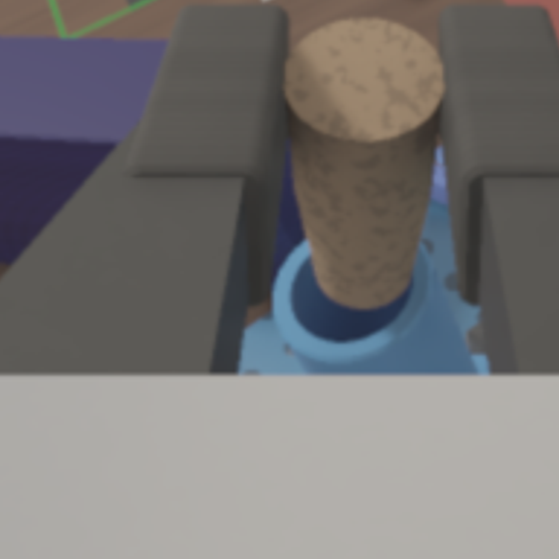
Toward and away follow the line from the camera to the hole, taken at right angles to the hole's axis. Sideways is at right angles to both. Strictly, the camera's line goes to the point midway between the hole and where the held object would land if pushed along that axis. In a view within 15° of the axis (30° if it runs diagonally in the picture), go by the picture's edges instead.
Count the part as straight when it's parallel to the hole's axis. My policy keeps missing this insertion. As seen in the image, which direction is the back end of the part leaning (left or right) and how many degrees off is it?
Right, 14 degrees
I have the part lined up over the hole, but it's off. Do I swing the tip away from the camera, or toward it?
Toward the camera.
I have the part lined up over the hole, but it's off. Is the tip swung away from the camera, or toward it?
Away from the camera.
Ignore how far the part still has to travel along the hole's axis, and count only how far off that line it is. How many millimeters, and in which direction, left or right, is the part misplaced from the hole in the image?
2.0 mm, right
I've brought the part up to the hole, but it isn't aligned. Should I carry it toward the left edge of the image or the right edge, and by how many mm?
The left edge, 2.0 mm
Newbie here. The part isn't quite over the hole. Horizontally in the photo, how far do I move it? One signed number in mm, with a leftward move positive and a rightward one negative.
+2.0 mm
